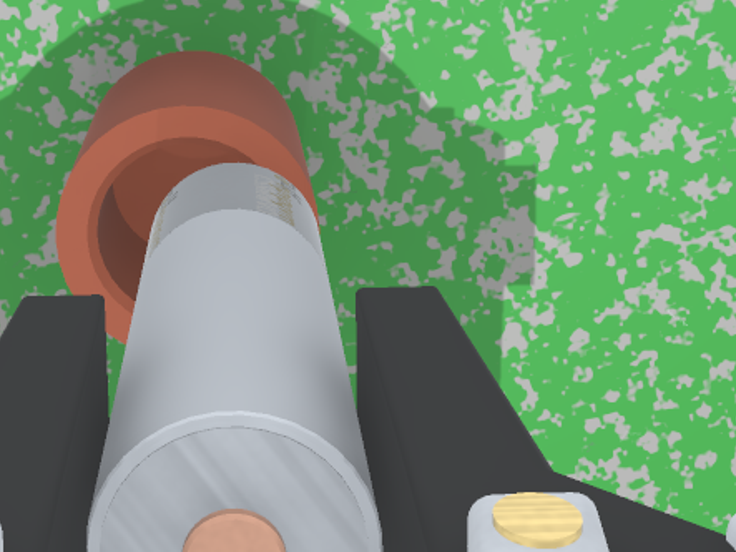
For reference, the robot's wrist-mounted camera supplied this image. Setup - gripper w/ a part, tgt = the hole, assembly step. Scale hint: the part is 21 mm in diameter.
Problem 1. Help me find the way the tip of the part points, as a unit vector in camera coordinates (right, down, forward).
[0.00, -0.14, 0.99]
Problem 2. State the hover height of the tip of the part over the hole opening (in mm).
3.6 mm
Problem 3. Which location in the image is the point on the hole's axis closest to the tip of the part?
(187, 244)
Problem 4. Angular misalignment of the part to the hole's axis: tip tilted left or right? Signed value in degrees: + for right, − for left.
1
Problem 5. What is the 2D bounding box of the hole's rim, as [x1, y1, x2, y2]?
[96, 146, 278, 321]
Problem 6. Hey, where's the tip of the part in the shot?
(234, 244)
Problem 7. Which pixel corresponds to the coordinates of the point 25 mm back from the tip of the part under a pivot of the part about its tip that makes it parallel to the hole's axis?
(237, 323)
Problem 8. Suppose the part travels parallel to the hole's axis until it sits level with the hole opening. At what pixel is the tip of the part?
(234, 235)
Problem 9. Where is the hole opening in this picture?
(187, 234)
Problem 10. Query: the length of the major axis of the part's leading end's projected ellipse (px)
169 px
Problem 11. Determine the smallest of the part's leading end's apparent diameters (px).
162 px
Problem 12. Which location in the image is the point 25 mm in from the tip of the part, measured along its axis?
(234, 318)
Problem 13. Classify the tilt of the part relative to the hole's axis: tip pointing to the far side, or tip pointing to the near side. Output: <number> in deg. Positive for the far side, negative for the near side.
1
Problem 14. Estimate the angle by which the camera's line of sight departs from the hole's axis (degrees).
19°
